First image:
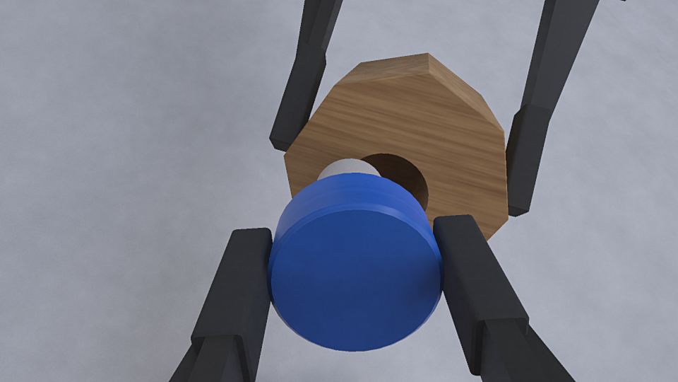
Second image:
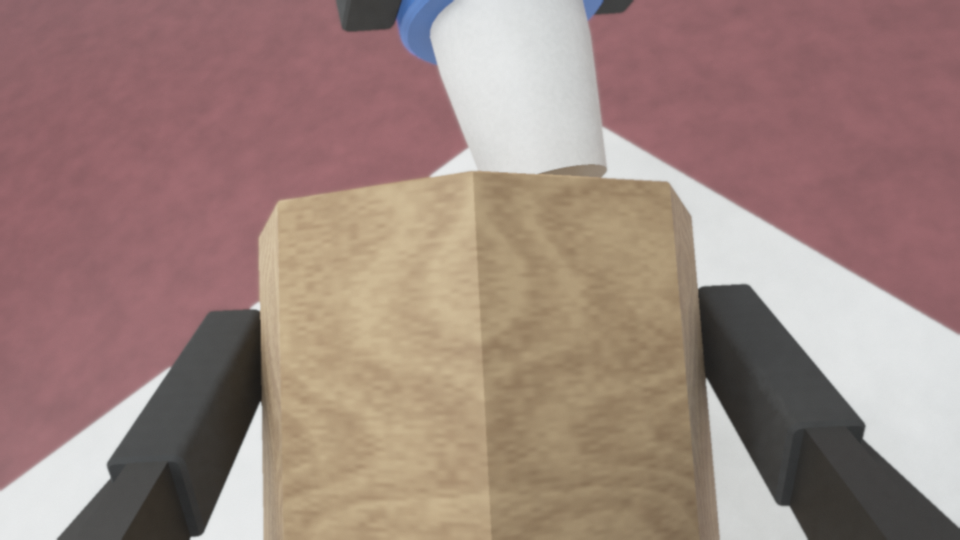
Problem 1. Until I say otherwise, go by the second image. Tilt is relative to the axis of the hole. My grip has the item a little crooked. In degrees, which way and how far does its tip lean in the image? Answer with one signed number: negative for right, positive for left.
-10°

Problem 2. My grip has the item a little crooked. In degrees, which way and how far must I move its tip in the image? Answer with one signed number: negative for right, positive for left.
10°

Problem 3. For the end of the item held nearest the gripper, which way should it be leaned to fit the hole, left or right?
right

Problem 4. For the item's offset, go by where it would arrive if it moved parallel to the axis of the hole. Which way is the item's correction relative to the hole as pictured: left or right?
Left

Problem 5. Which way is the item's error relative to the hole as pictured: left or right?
Right
